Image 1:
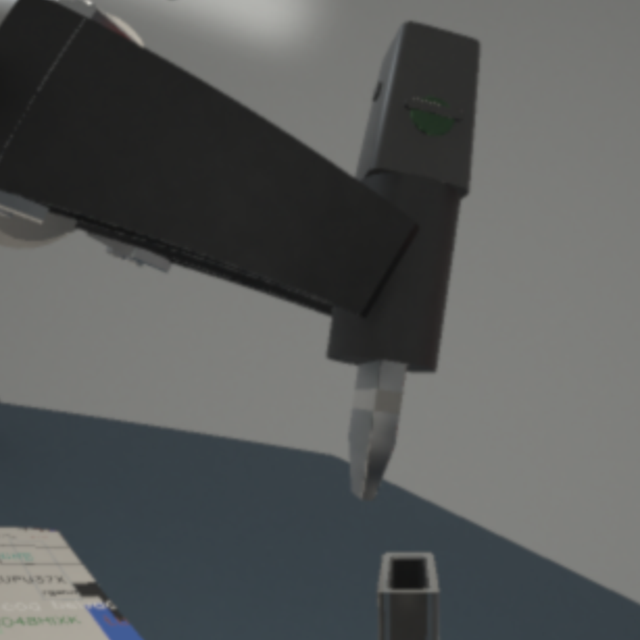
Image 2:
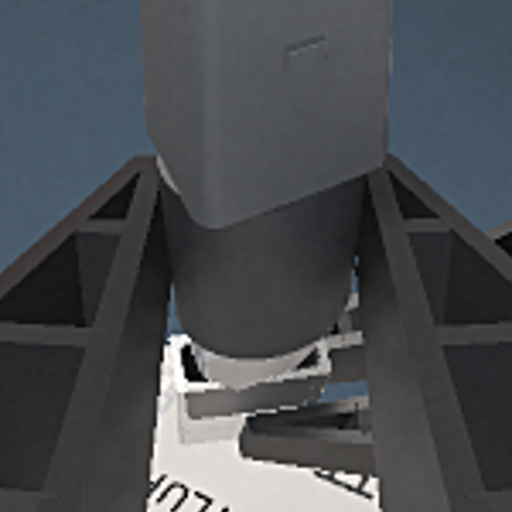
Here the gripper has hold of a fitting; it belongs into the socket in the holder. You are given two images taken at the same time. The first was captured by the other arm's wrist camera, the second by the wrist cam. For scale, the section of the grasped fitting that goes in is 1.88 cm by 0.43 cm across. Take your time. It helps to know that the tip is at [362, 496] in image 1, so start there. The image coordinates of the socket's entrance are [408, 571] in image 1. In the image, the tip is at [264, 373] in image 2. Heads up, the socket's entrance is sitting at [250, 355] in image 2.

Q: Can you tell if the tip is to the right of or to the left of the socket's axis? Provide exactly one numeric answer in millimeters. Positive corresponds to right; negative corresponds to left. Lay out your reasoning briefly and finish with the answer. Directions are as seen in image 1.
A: Tip at [362, 496], socket at [408, 571]
Gap along the axis ≈ 13.3 mm
Pushed straight in, it lands at [363, 571]
Its miss has a component of 44.6 px left
Scale that way ≈ 5.75 px/mm
Offset = 44.6 / 5.75 = 7.8 mm
Answer: -7.8
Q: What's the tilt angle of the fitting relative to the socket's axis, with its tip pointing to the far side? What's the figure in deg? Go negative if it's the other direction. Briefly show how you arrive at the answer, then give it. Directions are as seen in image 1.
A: If it were straight, the fitting would be seen about 81° from end-on
It's seen about 82° from end-on
Its tail end leans 82 - 81 = 1° to the far side, so its tip points to the near side
Answer: -1
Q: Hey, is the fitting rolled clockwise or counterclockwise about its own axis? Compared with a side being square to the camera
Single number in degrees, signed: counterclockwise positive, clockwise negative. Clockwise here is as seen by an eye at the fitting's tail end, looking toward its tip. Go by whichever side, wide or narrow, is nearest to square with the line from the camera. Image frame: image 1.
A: 12
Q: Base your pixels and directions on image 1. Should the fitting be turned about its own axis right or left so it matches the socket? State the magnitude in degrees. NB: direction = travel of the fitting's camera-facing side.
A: left, 15°
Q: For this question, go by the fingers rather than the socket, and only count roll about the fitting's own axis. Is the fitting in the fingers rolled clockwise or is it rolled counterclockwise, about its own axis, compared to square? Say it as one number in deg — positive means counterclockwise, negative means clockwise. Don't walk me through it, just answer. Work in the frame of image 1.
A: 25
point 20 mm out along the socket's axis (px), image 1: [407, 456]
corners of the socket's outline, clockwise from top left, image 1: [392, 556], [424, 556], [427, 589], [389, 589]
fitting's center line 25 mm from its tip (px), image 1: [382, 349]
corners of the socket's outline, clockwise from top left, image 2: [181, 345], [311, 329], [318, 363], [186, 381]
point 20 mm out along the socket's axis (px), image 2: [256, 307]
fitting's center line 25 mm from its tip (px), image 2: [264, 282]
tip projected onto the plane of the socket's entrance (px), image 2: [259, 401]
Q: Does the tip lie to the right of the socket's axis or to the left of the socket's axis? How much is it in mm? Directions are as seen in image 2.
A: right, 2.5 mm
